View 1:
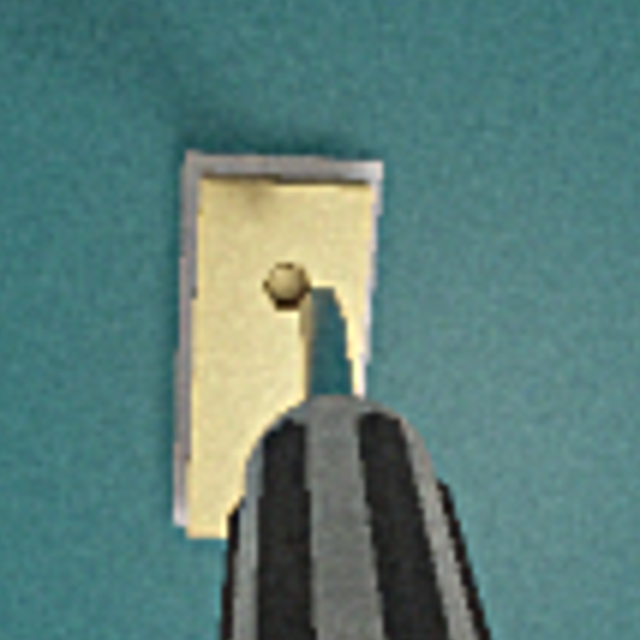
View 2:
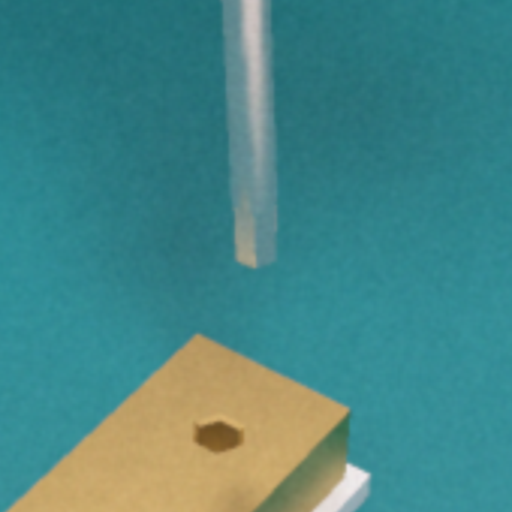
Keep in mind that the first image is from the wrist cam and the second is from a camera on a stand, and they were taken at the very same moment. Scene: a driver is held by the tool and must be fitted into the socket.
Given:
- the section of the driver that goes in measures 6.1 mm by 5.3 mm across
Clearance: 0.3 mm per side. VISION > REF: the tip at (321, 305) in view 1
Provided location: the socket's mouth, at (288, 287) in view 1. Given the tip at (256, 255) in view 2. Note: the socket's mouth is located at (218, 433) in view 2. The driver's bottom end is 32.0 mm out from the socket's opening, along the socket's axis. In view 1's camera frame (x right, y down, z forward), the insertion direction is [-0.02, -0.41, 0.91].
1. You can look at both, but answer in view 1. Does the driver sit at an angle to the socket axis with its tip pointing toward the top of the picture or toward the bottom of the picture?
Up
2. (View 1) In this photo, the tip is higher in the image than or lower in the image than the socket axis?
Higher
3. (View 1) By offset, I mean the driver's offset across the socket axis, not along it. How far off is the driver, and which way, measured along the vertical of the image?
3 mm toward the top
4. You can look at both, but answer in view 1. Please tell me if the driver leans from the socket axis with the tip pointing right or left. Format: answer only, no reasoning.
Right
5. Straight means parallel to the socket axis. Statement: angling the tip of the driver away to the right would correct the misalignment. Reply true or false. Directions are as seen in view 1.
false
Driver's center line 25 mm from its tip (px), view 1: (325, 353)
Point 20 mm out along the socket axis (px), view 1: (295, 311)
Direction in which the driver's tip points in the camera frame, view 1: [0.03, -0.46, 0.89]
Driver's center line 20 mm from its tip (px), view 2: (251, 139)
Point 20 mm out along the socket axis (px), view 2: (223, 326)
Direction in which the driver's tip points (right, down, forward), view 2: [0.08, 0.82, 0.57]
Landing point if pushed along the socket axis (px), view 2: (247, 429)
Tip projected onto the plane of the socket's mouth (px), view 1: (306, 267)
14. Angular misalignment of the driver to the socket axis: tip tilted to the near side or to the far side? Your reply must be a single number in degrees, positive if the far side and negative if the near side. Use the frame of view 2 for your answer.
1
